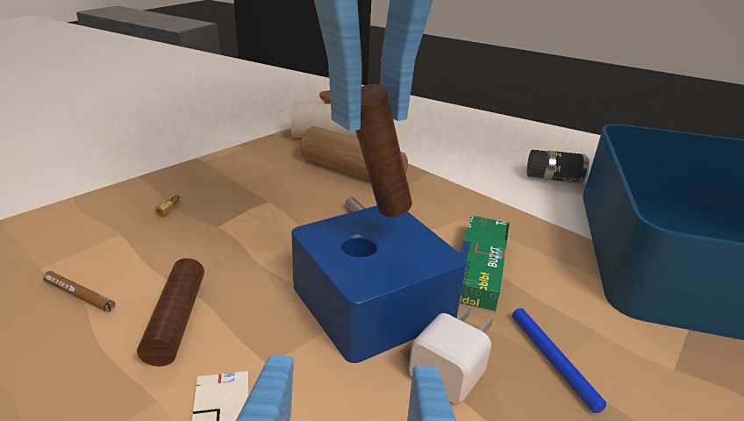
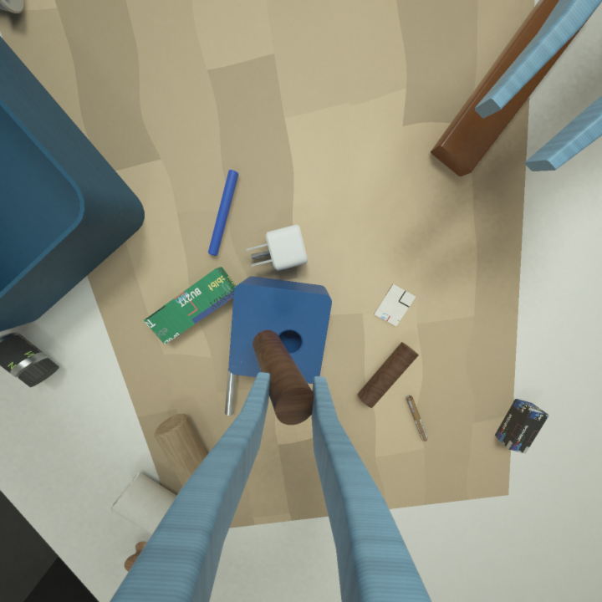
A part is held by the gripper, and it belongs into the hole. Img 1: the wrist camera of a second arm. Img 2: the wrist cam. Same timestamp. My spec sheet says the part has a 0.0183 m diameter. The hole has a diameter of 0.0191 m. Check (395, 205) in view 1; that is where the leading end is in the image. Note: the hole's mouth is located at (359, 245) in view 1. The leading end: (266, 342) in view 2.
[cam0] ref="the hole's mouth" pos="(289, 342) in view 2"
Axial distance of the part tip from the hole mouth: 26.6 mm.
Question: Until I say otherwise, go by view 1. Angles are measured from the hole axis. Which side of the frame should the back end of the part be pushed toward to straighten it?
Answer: Right

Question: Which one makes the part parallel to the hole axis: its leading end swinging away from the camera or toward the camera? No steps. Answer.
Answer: toward

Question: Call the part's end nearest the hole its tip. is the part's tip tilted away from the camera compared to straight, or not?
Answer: yes
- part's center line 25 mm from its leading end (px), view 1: (385, 167)
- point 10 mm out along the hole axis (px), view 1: (359, 230)
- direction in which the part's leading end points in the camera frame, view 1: [0.22, 0.74, 0.64]
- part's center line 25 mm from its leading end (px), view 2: (274, 360)
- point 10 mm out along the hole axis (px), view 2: (288, 348)
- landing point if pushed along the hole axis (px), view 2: (271, 329)
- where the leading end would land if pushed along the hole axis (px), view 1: (391, 246)

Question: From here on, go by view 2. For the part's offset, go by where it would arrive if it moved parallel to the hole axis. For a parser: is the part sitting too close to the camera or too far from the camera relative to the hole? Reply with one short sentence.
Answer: It is too close to the camera.
